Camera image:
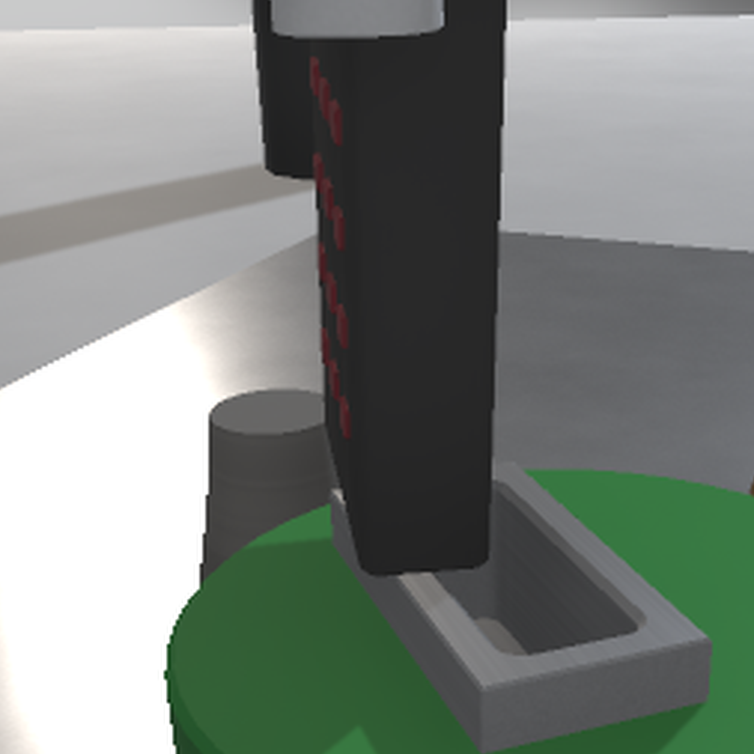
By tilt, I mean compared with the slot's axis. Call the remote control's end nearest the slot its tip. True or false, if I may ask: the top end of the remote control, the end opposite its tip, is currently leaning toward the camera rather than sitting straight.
True

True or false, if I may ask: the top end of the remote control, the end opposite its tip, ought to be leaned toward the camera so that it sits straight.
False

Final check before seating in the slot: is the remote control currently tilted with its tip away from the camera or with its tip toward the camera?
It is tilted with its tip 4° away from the camera.

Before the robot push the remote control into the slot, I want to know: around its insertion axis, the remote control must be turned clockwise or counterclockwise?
Counterclockwise

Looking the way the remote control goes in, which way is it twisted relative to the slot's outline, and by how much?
Clockwise, 10°

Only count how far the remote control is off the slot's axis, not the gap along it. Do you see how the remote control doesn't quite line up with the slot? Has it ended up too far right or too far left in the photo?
It's ended up too far left.

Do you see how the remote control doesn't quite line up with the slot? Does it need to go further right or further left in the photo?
It needs to go further right.

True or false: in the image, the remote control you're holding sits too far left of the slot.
True

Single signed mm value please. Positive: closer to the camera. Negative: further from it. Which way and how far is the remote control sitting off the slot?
-17.4

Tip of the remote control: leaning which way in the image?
Left

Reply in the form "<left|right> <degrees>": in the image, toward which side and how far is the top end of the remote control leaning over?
right 2
